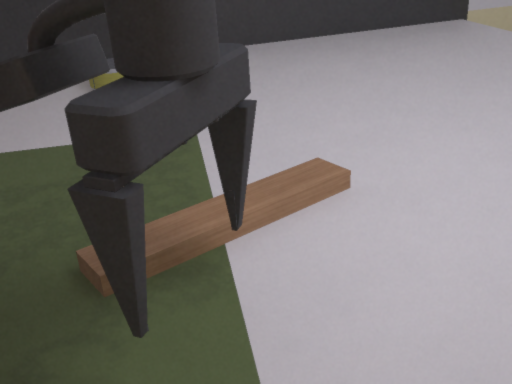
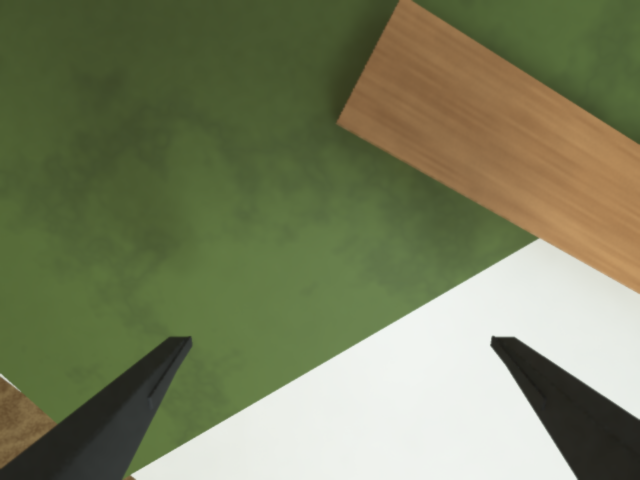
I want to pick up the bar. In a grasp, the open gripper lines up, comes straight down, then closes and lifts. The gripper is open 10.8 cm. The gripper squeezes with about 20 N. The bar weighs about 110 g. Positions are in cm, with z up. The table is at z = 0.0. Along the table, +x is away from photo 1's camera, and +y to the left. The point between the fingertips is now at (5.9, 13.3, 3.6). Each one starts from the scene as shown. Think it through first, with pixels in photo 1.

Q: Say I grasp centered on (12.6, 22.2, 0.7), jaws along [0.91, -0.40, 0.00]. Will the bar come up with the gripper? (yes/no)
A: Open fingertips: (36, 301) and (131, 224)
Their height above the table: 0.7 cm
Way in: clear.
The fingers overlap it by 1.0 cm from their tips.
They meet a corner or a slope.
That's too steep for friction to hold.
Answer: no

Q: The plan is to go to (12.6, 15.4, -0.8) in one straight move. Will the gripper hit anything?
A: Path of the gripper's tip: (195, 274) to (182, 272)
Height above the table: 3.6 cm to -0.8 cm
After 4.3 cm, a finger hits the bar at (224, 223).
Answer: Yes

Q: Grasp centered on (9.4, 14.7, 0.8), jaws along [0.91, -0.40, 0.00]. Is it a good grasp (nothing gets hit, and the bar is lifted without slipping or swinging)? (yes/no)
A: Open fingertips: (138, 327) and (219, 239)
Their height above the table: 0.8 cm
Way in: a finger hits the bar at (218, 226).
Answer: no

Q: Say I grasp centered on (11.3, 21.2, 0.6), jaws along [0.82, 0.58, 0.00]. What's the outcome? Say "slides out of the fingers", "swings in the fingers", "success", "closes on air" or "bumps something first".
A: Open fingertips: (73, 240) and (128, 306)
Their height above the table: 0.6 cm
Way in: clear.
The fingers overlap it by 1.1 cm from their tips.
Width at the pads: 4.2 cm
Once gripped, the pads press on it head-on.
Weight: about 110 g
Center of mass: (228, 215), 11.3 cm horizontally from the middle of where it's gripped
The pads can hold that.
Answer: success

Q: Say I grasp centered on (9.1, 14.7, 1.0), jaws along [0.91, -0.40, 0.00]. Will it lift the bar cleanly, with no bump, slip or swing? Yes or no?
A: Open fingertips: (137, 329) and (219, 240)
Their height above the table: 1.0 cm
Way in: a finger hits the bar at (219, 225).
Answer: No
